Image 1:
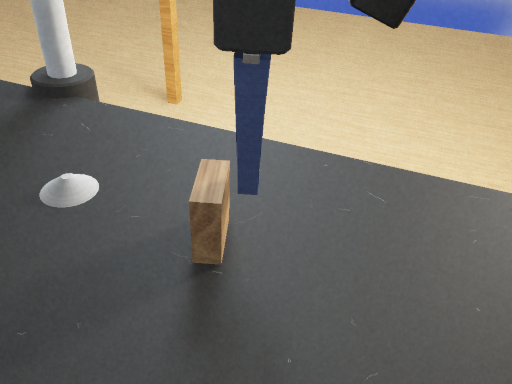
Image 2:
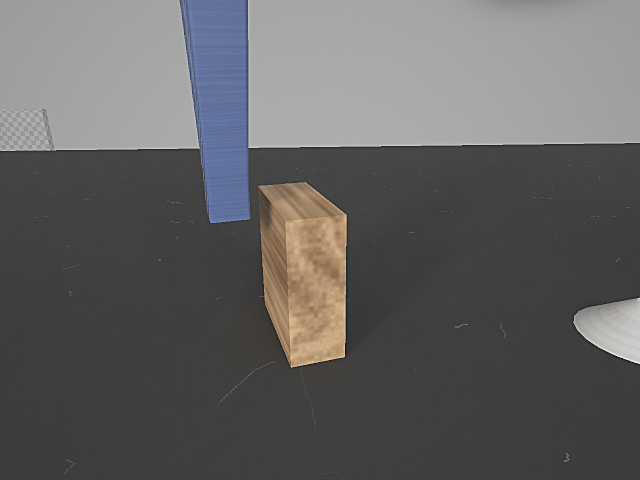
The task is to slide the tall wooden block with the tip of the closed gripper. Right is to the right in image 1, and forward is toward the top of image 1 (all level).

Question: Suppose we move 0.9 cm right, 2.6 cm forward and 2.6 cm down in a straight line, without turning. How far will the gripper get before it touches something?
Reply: All the way
